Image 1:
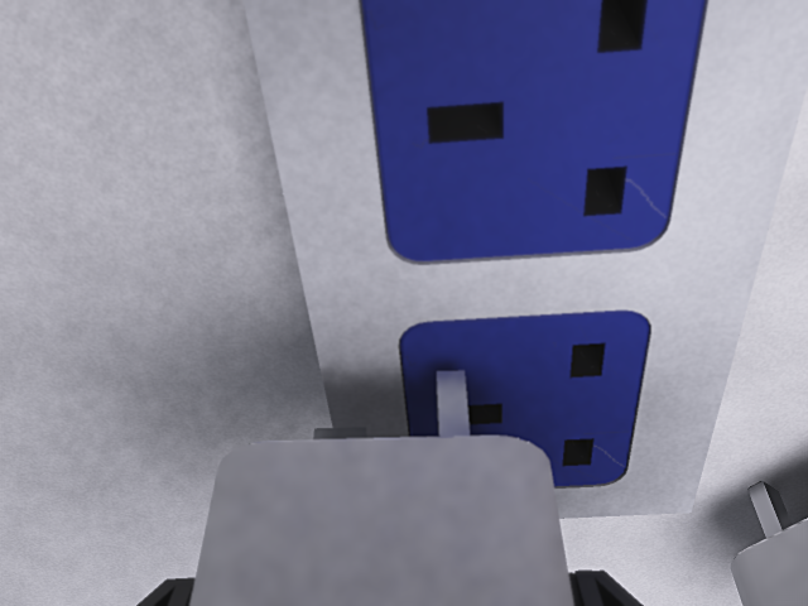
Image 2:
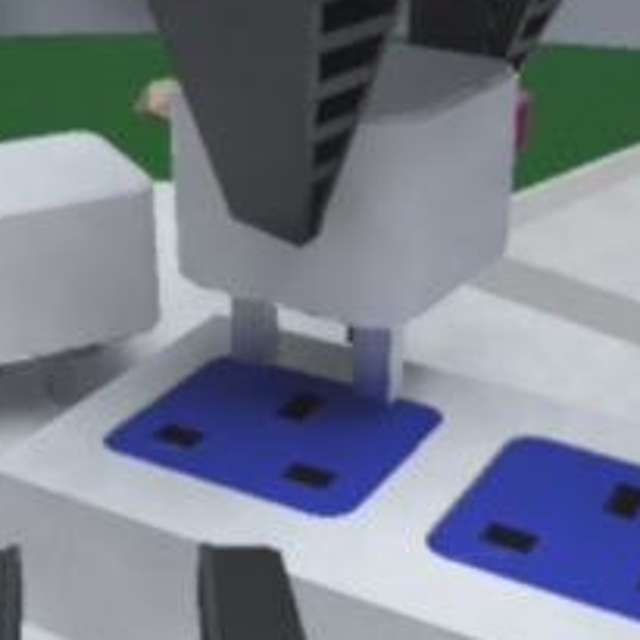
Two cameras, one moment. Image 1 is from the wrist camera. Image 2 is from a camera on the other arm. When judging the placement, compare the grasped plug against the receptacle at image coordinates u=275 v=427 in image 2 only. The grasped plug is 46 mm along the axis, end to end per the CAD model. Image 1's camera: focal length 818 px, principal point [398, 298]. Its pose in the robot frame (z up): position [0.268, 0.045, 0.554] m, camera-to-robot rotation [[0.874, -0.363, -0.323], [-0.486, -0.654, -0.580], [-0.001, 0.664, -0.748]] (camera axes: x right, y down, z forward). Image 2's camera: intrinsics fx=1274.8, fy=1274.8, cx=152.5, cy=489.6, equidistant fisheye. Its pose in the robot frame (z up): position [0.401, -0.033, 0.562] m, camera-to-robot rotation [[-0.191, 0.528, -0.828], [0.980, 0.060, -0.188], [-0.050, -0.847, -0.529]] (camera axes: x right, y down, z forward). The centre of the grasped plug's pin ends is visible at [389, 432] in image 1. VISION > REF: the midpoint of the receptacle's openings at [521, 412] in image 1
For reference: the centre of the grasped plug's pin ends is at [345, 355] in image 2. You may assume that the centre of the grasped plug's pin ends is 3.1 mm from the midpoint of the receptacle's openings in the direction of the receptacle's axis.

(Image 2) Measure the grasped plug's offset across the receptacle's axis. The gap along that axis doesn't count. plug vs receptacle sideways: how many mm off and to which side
10.6 mm, right

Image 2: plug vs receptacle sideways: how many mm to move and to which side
10.6 mm, left

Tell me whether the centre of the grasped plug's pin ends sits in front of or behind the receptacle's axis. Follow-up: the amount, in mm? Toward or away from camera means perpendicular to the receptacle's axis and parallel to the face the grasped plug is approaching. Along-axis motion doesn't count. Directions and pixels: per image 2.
behind, 18.1 mm

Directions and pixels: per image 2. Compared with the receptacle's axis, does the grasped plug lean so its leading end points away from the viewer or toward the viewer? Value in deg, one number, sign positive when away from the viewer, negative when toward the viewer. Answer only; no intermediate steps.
0.0

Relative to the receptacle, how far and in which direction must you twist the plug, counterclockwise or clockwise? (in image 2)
Twist it 2.5° counterclockwise.
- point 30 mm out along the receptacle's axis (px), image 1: [547, 588]
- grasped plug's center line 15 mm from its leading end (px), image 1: [388, 515]
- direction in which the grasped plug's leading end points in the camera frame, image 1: [0.00, -0.66, 0.75]
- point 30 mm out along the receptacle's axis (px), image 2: [274, 238]
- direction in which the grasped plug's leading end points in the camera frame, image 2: [0.05, 0.85, 0.53]
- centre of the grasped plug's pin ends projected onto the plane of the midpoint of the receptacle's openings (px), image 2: [344, 373]
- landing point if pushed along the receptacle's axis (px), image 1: [389, 417]
